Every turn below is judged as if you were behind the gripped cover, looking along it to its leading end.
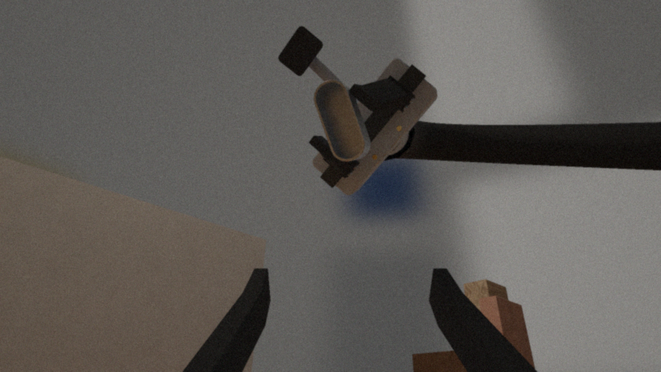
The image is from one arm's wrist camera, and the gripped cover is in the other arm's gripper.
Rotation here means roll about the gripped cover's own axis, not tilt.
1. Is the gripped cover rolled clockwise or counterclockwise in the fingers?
Counterclockwise
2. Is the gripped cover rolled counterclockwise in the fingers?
Yes
